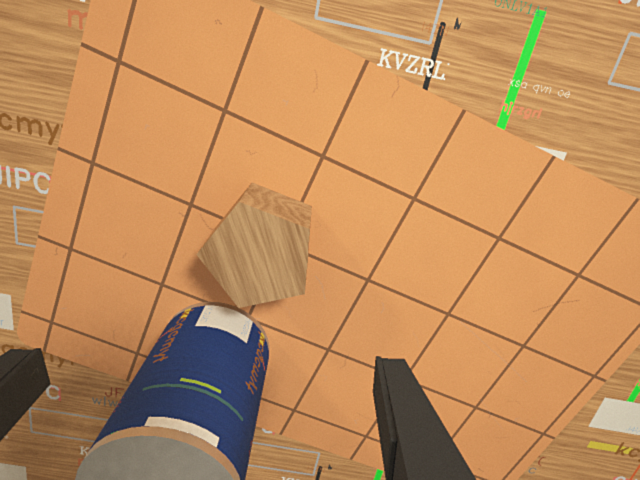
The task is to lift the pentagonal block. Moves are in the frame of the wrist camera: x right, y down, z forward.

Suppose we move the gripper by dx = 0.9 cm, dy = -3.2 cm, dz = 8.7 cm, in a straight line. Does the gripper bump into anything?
No.
